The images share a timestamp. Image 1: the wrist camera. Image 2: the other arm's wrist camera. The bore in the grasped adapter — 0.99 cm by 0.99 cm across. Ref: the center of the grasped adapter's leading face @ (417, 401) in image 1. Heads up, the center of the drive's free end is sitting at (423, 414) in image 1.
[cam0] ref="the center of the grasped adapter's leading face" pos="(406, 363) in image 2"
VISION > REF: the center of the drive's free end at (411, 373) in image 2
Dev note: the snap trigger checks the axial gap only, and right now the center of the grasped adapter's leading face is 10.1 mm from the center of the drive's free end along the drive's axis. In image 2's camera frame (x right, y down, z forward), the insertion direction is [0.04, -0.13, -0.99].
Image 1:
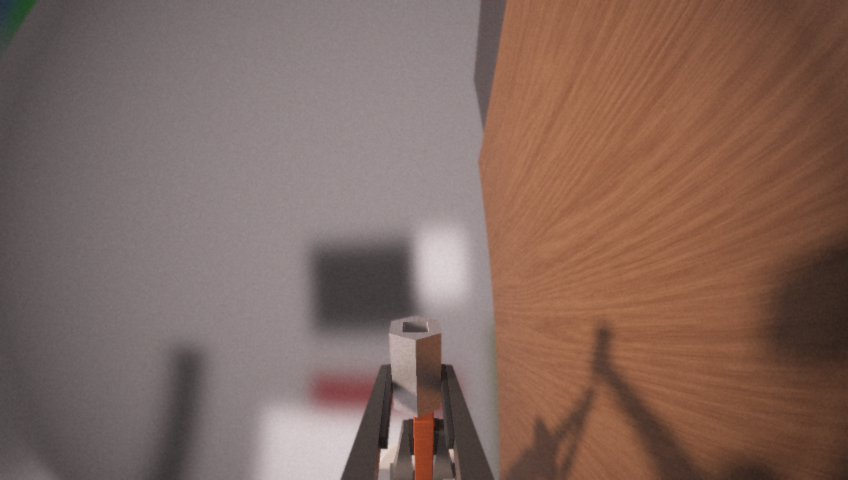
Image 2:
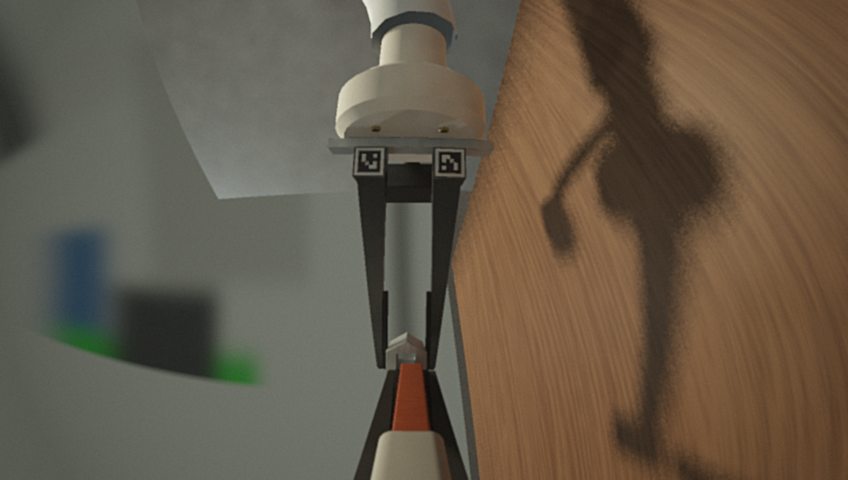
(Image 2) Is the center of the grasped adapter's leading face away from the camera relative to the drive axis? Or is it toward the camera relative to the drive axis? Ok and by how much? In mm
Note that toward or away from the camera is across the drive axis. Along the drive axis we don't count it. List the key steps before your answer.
Image 2: leading end at (406, 363), drive at (411, 373)
Image 1: leading end at (417, 401), drive at (423, 414)
Let g be the gap along the axis, d the offset away from image 2's camera, and s the offset to the right in image 2
s ≈ -2.8 mm
In image 2 it looks 4.7 mm out along the axis: 0.3 g - 0.95 d - 0.03 s = 4.7
In image 1 it looks 5.9 mm out along the axis: 0.71 g + 0.7 d + 0.04 s = 5.9
Solving: g = 10.1 mm, d = -1.7 mm
Final answer: toward, 1.7 mm
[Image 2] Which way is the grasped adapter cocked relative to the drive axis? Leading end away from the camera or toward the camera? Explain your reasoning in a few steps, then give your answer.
Leading end at (406, 363)
30 mm back along its center line: (406, 352)
If it were straight, that would be at (407, 349)
The difference has a component of 2.9 px away from the camera
At about 1.65 px/mm, that's 2.9 / 1.65 = 1.8 mm
Its back end leans asin(1.8 / 30) = 3° that way, so its leading end points toward the camera
Final answer: toward
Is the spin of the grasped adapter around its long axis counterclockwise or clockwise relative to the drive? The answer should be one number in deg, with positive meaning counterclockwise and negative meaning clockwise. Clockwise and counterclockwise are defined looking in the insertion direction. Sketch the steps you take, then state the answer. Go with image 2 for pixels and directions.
Across its leading end, its midline runs from (385, 362) to (426, 363)
Matched to the drive, that would run from (385, 362) to (426, 363)
So it's rolled about 0°
Final answer: 0
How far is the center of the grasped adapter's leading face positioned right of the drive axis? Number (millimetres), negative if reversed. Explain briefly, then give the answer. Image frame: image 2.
Leading end at (406, 363), drive at (411, 373)
Gap along the axis ≈ 10.1 mm
Pushed straight on, it lands at (405, 369)
Its miss has a component of 6.2 px left
Scale that way ≈ 2.22 px/mm
Offset = 6.2 / 2.22 = 2.8 mm
Final answer: -2.8
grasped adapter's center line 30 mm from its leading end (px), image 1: (415, 343)
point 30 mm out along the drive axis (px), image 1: (423, 363)
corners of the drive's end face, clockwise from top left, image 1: (414, 409), (432, 408), (432, 420), (414, 420)
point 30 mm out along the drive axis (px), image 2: (411, 357)
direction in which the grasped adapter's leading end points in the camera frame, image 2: [0.05, -0.18, -0.98]
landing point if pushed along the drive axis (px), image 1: (417, 417)
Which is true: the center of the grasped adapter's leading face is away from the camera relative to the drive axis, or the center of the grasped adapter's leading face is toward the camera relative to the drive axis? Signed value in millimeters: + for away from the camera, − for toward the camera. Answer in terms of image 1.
-1.8
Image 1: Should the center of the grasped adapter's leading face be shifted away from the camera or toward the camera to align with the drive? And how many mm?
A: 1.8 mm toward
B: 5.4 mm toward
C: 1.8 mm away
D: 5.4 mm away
C
